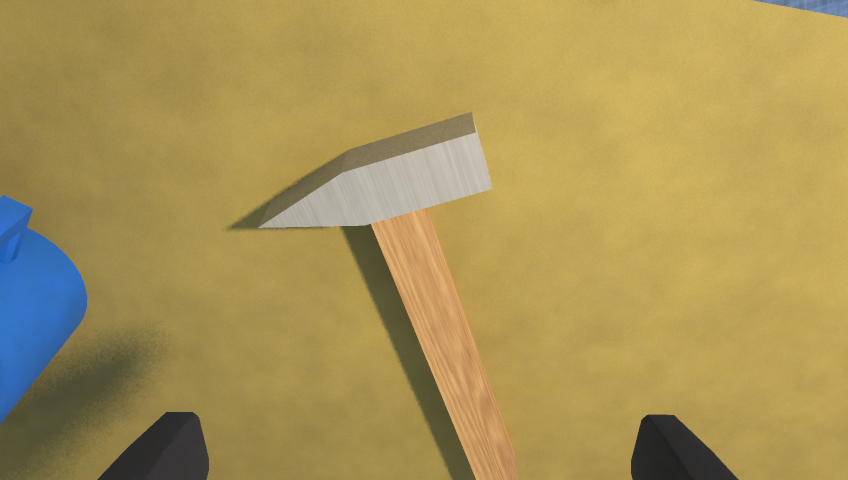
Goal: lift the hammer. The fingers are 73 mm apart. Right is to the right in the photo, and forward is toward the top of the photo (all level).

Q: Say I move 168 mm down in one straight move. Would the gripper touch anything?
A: No.
